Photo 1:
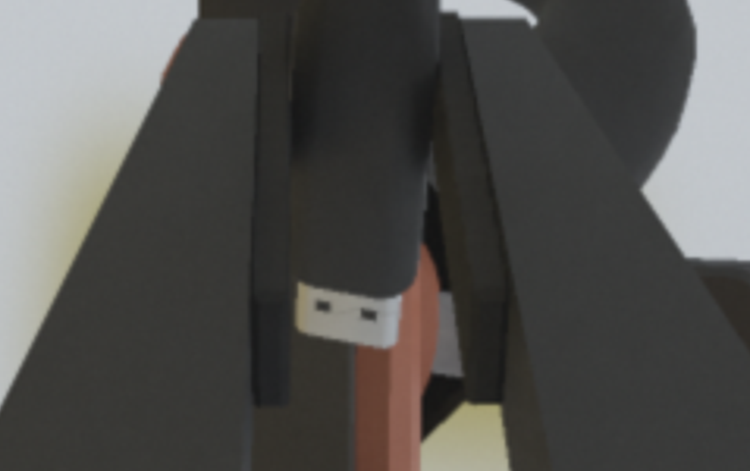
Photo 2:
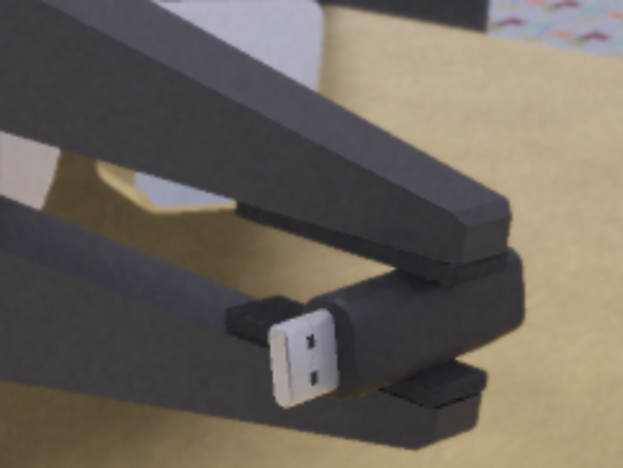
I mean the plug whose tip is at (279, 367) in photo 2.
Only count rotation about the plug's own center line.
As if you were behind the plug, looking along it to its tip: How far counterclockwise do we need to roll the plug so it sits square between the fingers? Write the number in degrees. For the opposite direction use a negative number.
12
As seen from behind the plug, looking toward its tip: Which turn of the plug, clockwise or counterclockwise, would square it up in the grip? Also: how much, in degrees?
counterclockwise, 12°
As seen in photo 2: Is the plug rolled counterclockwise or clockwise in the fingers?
counterclockwise
